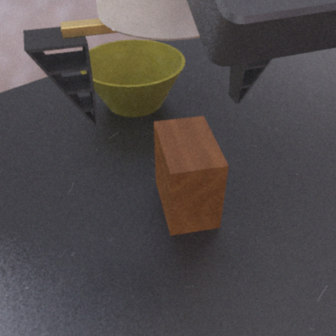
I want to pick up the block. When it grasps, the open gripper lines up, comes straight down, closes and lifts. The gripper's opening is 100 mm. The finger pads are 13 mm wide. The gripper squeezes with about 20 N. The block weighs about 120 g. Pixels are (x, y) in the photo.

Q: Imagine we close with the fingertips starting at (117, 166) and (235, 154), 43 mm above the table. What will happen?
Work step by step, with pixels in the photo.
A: Way in: clear.
The fingers overlap it by 25 mm from their tips.
Width at the pads: 43 mm
Once gripped, the pads press on it head-on.
Weight: about 120 g
Center of mass: (187, 174), 9 mm horizontally from the middle of where it's gripped
The pads can hold that.
Answer: It's held firmly, and lifts cleanly.
